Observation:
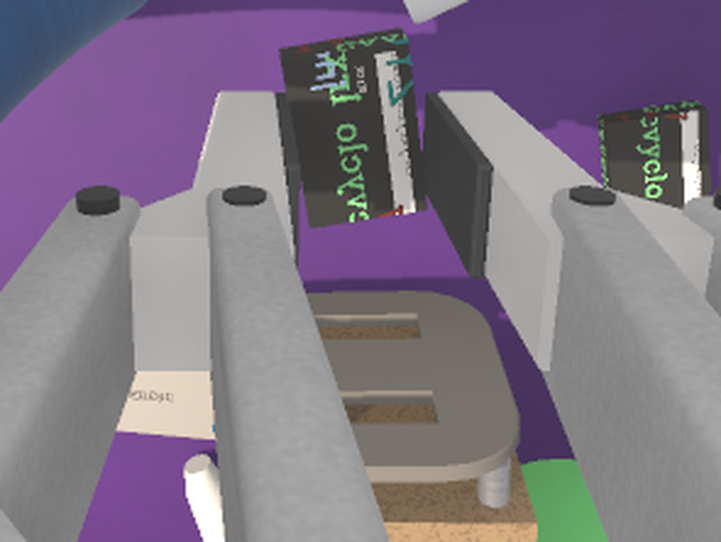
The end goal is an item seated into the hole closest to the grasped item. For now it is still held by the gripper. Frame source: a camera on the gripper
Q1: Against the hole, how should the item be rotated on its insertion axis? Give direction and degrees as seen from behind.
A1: Clockwise 4°
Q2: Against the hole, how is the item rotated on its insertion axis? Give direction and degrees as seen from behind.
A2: Anticlockwise 4°
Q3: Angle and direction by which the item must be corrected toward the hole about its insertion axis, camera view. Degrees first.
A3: 4° clockwise
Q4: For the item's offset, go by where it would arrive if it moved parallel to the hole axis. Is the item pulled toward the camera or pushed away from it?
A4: pushed
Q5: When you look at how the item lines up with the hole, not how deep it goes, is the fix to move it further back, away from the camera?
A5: No
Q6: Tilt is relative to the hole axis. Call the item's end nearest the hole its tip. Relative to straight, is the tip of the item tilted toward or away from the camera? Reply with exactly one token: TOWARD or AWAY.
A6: AWAY
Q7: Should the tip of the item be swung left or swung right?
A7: It should be swung left.
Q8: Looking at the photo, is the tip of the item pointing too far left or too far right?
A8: It's pointing too far right.
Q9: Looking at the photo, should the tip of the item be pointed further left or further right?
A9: It should be pointed further left.
